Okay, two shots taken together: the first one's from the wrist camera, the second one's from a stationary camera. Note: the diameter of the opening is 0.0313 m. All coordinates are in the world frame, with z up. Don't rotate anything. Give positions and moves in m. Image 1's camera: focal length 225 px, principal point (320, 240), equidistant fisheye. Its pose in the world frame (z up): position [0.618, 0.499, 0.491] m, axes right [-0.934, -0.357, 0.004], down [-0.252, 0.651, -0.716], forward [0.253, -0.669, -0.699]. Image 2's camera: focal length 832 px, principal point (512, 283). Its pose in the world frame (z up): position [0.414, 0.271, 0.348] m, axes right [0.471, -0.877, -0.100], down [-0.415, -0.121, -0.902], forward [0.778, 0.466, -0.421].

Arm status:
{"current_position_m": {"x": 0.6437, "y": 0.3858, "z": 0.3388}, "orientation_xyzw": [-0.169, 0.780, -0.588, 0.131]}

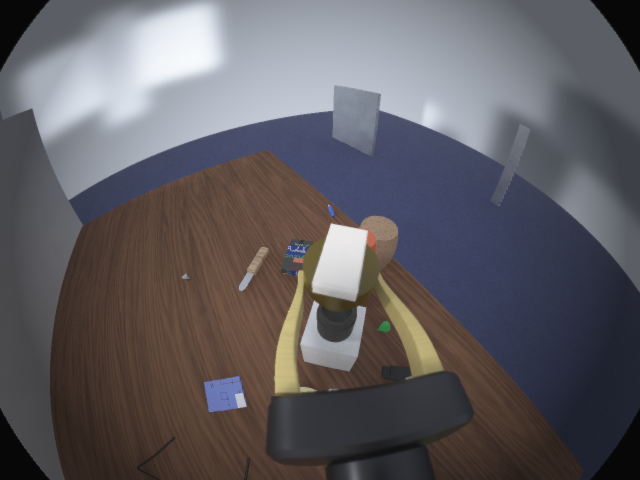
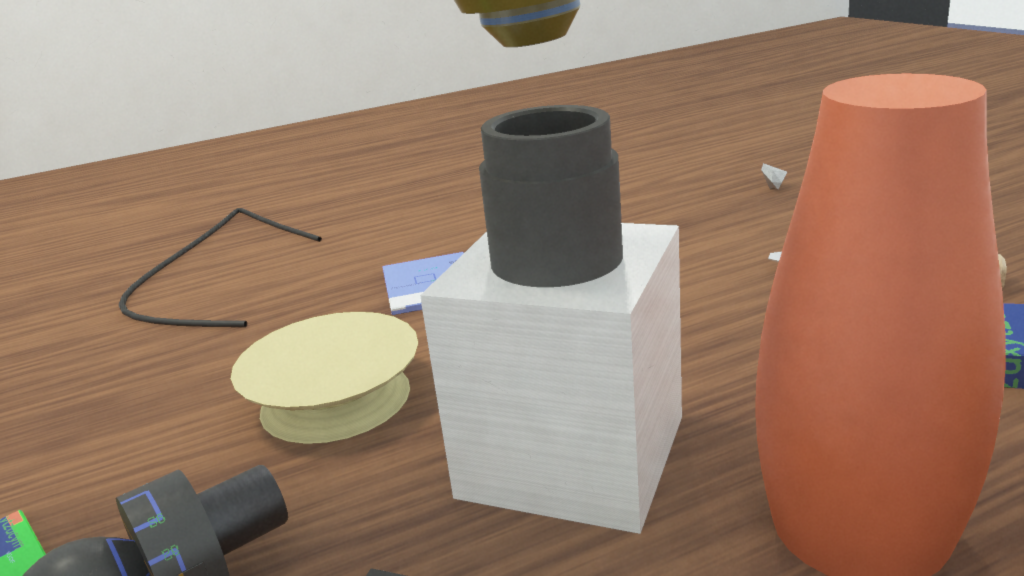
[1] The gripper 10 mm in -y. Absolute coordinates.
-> {"x": 0.6437, "y": 0.3758, "z": 0.3388}
